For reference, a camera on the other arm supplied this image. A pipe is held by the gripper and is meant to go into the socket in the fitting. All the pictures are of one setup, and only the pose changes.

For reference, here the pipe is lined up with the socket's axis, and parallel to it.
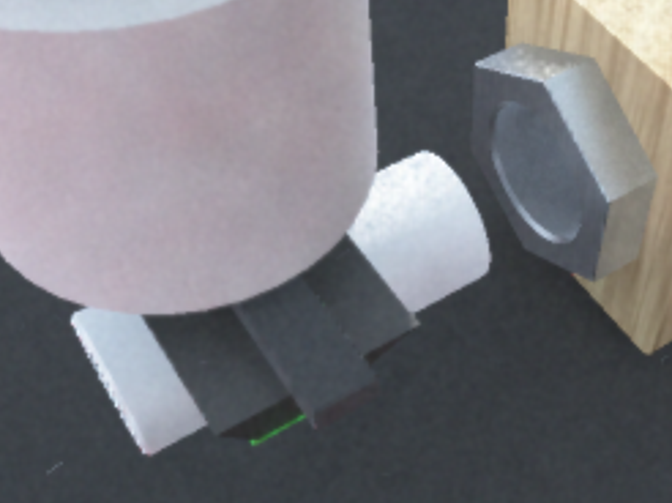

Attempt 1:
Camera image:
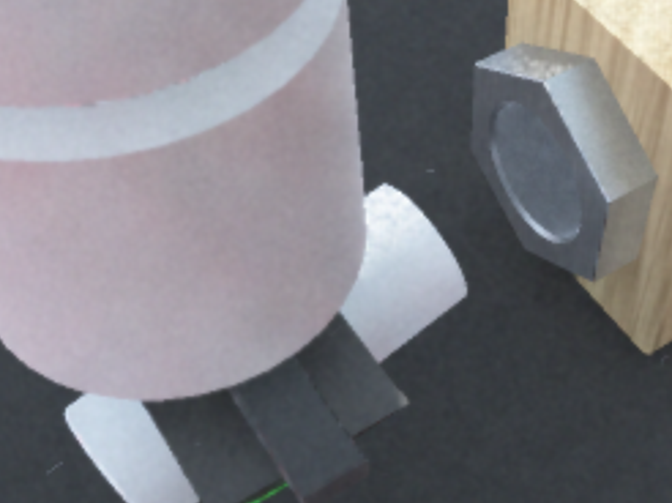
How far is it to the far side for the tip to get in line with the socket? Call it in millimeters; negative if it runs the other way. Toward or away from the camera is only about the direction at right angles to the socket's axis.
-2.4
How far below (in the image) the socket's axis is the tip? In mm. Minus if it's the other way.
2.5

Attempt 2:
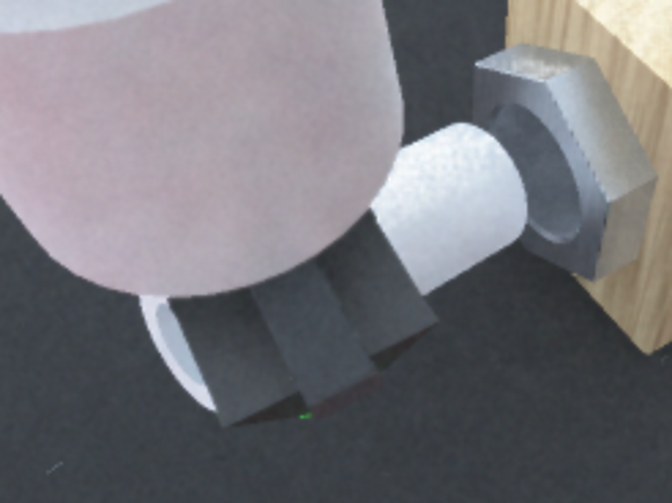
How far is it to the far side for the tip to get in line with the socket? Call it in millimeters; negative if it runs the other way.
-7.6
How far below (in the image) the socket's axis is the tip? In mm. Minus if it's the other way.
-3.1
